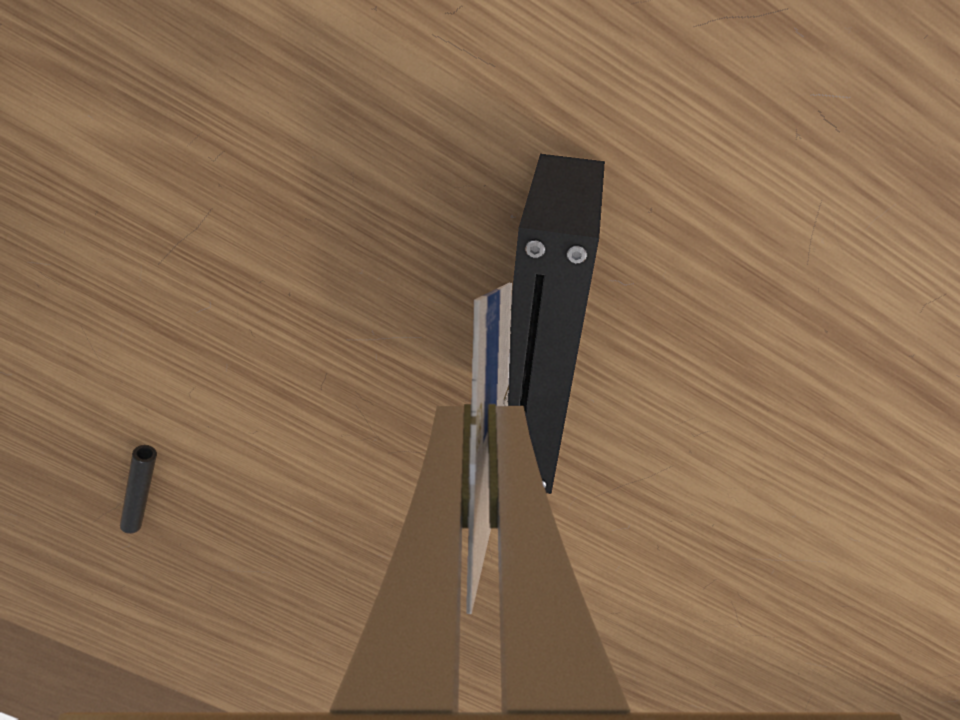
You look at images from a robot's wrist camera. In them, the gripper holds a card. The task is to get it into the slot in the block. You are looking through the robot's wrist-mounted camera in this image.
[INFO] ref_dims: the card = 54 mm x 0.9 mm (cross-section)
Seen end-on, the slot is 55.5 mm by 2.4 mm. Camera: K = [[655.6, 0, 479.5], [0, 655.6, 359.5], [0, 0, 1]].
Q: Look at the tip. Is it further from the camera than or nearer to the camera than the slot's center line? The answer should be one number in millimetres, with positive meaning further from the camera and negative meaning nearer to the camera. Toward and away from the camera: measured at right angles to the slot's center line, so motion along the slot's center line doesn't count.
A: -4.7

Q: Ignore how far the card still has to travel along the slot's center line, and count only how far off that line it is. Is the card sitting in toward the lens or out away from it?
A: in

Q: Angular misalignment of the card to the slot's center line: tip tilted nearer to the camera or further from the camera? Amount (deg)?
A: Further, 29°

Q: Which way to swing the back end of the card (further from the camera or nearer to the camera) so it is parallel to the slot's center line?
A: Further

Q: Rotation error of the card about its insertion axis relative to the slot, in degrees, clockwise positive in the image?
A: -6

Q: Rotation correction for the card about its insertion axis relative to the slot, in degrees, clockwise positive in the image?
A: +6

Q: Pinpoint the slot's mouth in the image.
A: (530, 349)

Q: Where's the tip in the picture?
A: (507, 374)

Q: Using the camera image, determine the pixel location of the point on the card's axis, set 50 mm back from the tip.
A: (492, 413)

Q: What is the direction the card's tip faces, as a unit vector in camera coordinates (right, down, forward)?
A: [0.11, -0.15, 0.98]

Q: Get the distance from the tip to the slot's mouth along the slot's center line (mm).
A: 20.8 mm

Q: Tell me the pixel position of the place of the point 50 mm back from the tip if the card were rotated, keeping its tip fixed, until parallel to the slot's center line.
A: (477, 506)

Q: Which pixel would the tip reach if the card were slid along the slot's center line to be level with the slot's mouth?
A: (516, 334)
